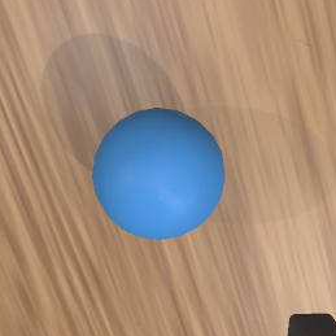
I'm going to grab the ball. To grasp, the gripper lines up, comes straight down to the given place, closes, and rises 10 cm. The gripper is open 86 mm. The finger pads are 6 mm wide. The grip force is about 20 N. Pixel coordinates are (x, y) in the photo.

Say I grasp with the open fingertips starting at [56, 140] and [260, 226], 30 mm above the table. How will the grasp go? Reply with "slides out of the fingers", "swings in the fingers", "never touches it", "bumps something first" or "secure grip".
secure grip
